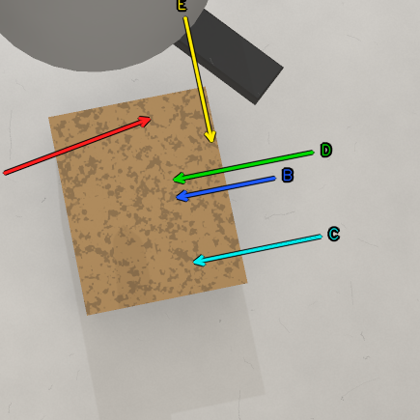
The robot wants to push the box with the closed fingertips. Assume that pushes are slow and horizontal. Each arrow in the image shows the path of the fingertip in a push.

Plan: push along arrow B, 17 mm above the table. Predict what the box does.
It slides along with almost no turn.
